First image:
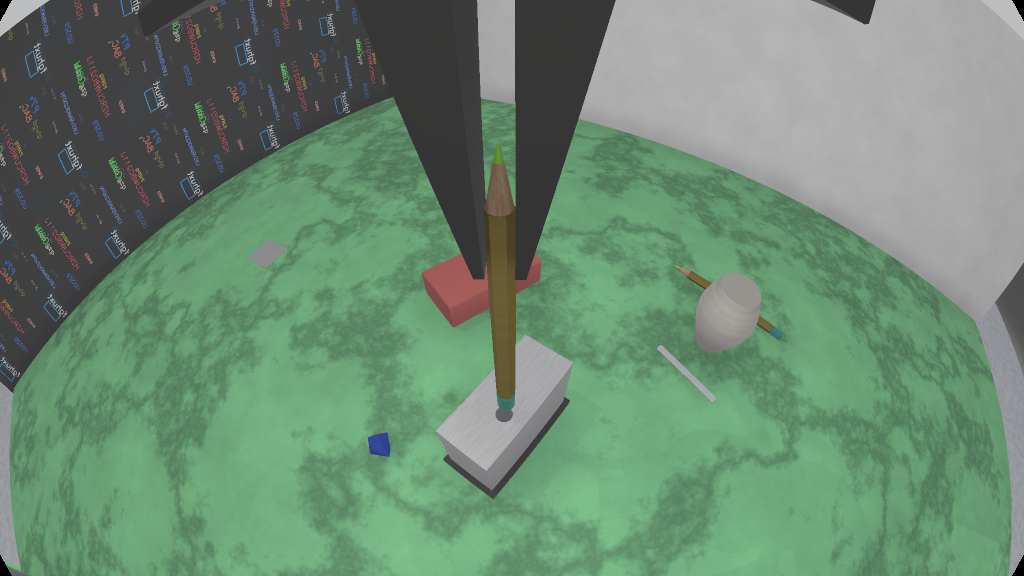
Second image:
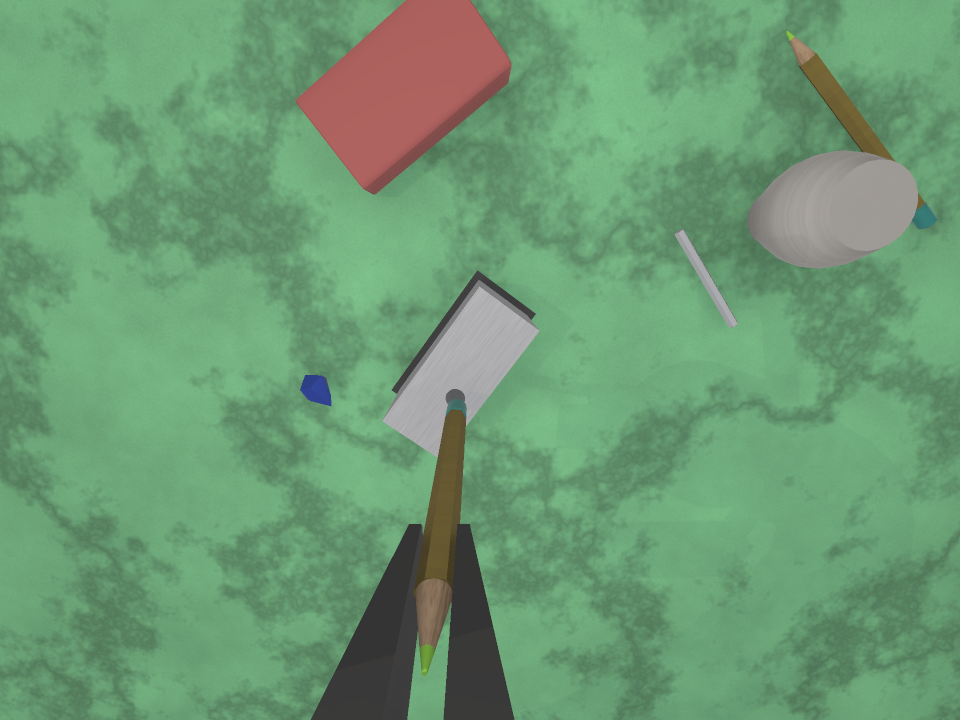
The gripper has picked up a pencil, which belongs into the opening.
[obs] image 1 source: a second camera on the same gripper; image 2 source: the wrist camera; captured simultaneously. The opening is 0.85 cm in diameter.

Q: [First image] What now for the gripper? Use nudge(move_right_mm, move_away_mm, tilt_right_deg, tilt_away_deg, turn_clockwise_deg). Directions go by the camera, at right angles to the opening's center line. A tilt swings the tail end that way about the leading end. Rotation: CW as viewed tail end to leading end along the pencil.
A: nudge(-1.2, 0.0, 0, 0, 0)
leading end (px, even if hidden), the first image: [506, 403]
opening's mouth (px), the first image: [504, 414]
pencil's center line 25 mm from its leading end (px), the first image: [505, 376]
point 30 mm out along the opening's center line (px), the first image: [502, 385]
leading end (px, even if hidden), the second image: [457, 407]
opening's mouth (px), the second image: [455, 398]
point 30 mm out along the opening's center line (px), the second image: [451, 424]
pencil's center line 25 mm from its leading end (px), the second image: [454, 431]
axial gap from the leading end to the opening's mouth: 12.2 mm
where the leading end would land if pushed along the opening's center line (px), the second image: [458, 398]
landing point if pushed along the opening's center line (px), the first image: [506, 414]
